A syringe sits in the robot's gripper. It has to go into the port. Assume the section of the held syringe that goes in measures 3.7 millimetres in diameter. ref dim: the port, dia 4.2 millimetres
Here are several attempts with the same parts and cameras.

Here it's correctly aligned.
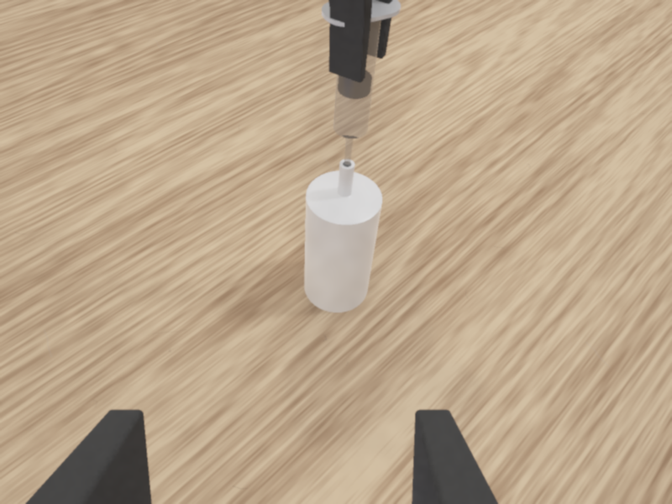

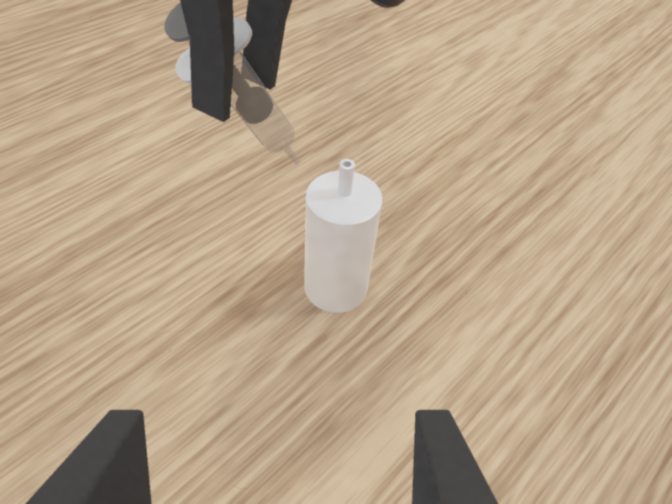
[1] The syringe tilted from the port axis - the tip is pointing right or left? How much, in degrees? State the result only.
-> Right, 23 degrees
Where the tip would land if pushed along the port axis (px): (297, 164)
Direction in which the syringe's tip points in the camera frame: [0.34, 0.39, 0.85]
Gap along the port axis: 2 mm

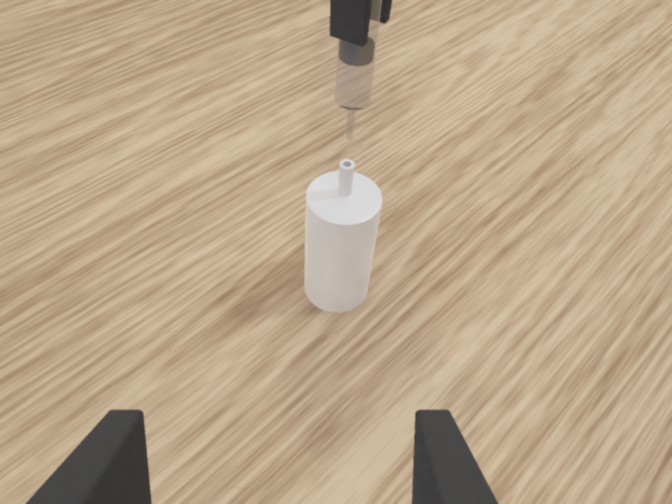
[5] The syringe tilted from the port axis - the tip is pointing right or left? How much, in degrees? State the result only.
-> 0 degrees
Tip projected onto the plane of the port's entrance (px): (346, 163)
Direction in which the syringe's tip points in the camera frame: [-0.05, 0.65, 0.76]
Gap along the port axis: 16 mm

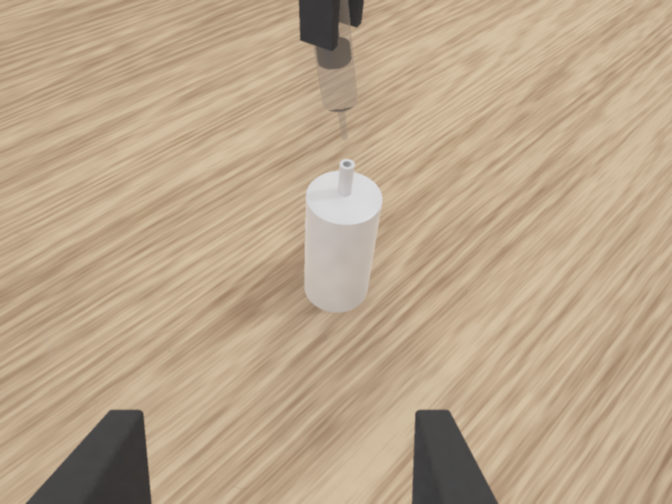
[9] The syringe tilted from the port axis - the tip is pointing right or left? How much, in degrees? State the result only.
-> Right, 10 degrees
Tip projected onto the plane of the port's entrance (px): (343, 161)
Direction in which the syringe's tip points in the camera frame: [0.12, 0.63, 0.77]
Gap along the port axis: 14 mm

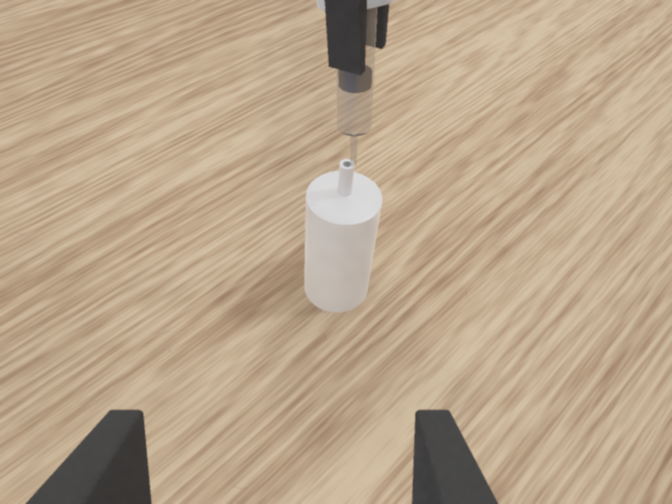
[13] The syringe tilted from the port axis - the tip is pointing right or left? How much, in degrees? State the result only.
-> Right, 4 degrees
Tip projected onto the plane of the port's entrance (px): (352, 171)
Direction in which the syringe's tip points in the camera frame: [0.01, 0.71, 0.71]
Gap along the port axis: 4 mm

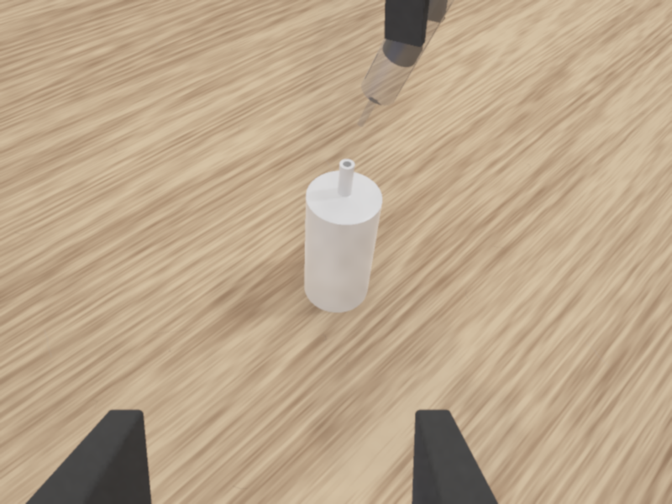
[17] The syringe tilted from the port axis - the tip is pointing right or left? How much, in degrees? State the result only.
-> Left, 17 degrees
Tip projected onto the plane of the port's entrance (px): (355, 168)
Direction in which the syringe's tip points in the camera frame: [-0.33, 0.48, 0.81]
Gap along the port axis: 25 mm

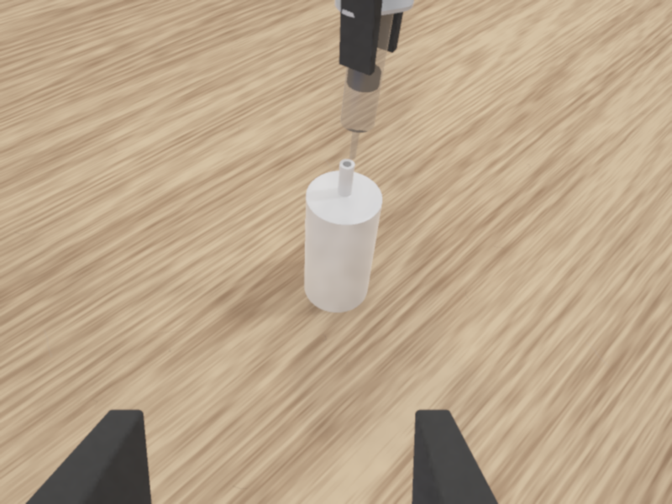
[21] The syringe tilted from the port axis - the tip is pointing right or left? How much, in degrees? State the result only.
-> Left, 2 degrees
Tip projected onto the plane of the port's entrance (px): (352, 161)
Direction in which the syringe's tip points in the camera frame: [-0.09, 0.65, 0.76]
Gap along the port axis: 2 mm

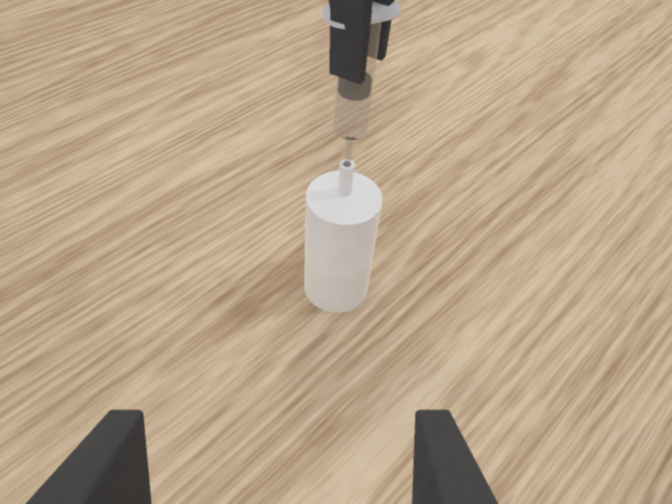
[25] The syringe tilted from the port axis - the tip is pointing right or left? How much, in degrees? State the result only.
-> 0 degrees
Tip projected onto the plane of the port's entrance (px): (347, 164)
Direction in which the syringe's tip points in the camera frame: [-0.06, 0.64, 0.77]
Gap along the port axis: 0 mm
